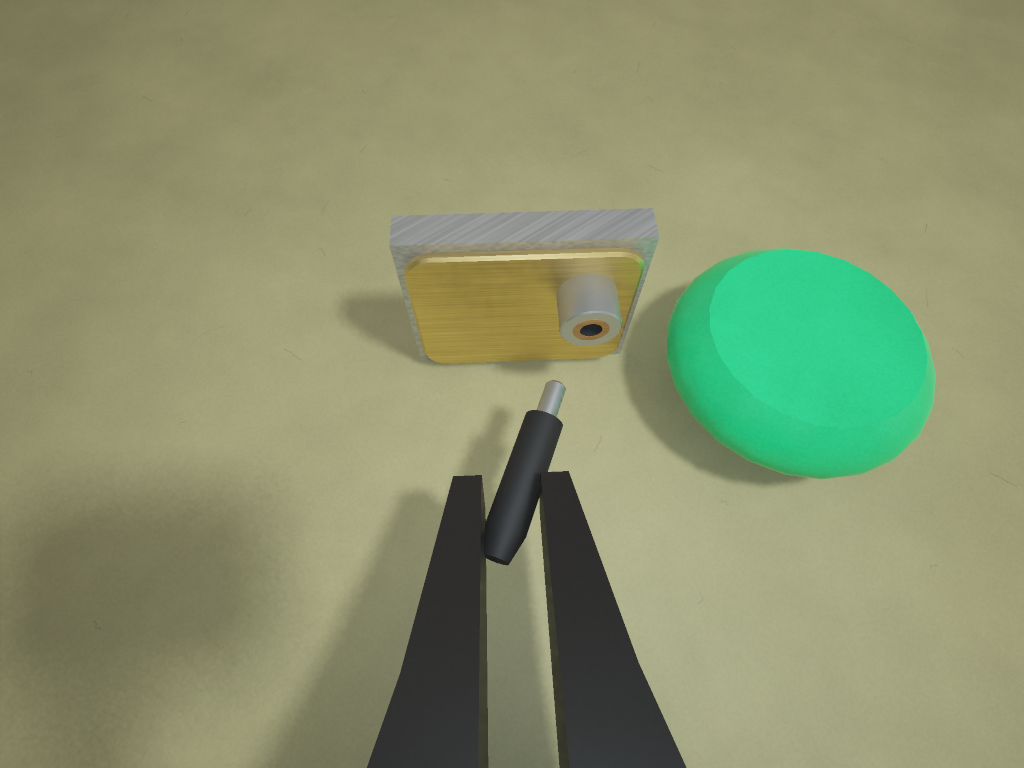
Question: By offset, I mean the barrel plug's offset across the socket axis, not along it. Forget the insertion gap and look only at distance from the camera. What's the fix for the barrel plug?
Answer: Move it toward the camera.
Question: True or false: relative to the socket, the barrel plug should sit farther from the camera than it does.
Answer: False
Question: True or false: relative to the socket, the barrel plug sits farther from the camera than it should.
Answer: True
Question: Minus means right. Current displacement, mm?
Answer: 10.4 mm
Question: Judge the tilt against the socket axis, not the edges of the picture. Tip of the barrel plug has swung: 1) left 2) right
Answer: 2
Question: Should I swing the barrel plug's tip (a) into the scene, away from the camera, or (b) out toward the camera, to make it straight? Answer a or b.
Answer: b
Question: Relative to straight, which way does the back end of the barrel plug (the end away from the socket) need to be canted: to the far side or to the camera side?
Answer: Far side
